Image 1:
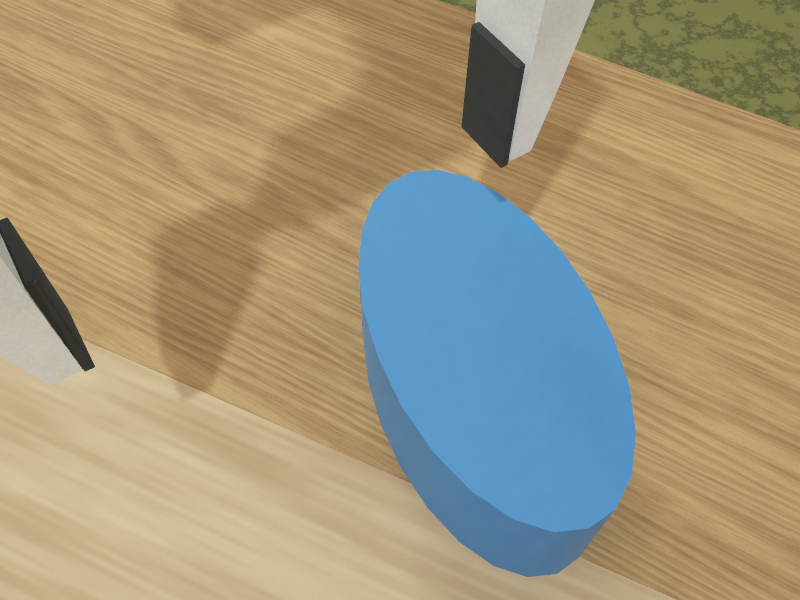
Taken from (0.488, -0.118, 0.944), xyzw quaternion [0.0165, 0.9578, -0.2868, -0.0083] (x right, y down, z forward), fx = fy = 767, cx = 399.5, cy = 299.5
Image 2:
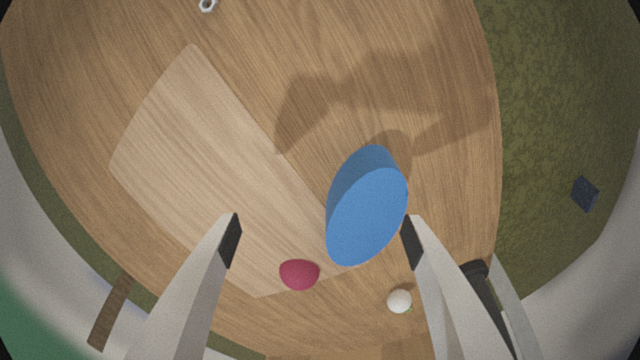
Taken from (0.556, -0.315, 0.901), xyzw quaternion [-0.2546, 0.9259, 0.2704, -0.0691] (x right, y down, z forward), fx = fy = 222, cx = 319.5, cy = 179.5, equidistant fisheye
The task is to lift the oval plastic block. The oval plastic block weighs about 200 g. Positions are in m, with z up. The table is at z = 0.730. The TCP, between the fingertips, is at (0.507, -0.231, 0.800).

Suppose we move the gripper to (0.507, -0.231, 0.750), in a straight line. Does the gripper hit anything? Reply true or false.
true

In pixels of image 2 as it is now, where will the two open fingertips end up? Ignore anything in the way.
(257, 180) and (384, 181)

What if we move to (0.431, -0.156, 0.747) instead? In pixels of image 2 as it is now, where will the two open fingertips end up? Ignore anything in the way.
(297, 257) and (389, 256)

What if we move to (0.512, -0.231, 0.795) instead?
(234, 213) and (393, 215)

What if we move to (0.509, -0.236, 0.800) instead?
(238, 216) and (403, 218)

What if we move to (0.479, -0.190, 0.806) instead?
(256, 272) and (390, 272)
